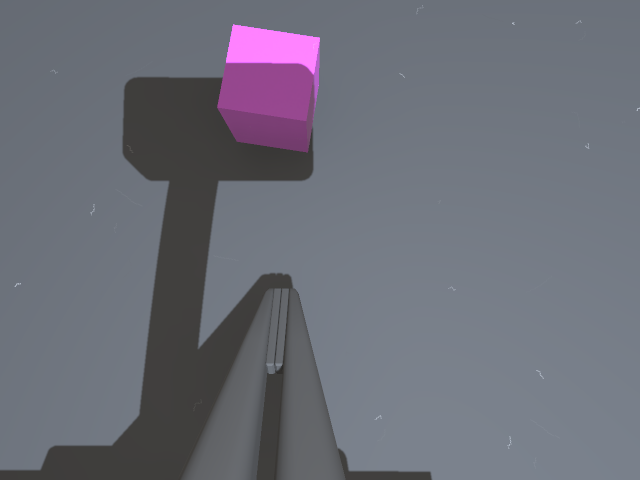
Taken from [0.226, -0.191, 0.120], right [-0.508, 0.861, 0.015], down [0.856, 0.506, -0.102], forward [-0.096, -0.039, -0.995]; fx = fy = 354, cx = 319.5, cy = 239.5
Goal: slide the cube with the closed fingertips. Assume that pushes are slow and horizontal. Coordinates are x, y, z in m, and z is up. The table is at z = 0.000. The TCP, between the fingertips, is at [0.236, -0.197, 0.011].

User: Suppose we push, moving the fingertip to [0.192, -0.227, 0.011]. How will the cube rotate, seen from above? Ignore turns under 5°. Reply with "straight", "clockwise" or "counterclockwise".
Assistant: straight
